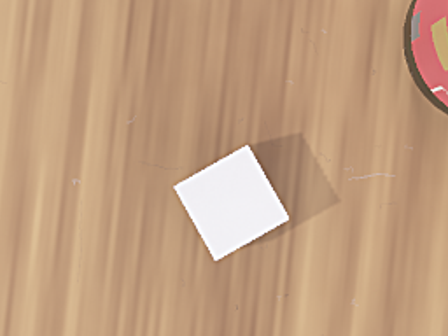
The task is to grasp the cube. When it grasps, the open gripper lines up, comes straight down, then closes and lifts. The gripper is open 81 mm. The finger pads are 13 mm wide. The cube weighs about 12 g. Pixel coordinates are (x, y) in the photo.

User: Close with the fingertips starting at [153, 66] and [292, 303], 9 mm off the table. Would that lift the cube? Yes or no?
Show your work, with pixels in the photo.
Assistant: Way in: clear.
The fingers overlap it by 15 mm from their tips.
Width at the pads: 23 mm
Once gripped, the pads press on it head-on.
Weight: about 12 g
Center of mass: [231, 201], 0 mm horizontally from the middle of where it's gripped
The pads can hold that.
Answer: Yes
